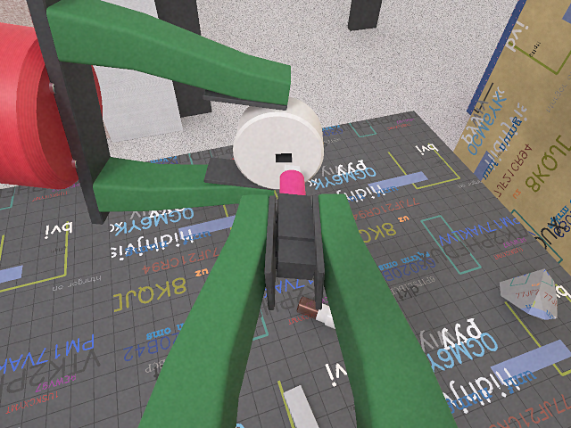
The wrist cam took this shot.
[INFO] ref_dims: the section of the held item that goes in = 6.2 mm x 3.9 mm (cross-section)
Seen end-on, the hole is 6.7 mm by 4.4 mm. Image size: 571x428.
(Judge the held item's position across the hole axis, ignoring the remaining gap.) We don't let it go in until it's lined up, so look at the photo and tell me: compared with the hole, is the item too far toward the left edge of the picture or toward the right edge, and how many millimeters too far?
Toward the right edge, 3.4 mm
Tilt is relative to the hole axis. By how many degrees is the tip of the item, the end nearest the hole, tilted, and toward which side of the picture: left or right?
2.0° to the left
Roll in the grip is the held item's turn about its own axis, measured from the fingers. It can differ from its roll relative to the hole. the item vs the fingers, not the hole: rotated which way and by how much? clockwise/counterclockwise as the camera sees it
clockwise, 8.7°
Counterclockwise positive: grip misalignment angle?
-8.7°
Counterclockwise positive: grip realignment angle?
+8.7°
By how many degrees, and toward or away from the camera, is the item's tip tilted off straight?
3.3 degrees, away from the camera.
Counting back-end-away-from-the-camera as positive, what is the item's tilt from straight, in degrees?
-3.3 degrees
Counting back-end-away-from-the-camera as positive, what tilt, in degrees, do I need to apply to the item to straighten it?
3.3 degrees
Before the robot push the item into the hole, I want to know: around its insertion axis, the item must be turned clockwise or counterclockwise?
Counterclockwise
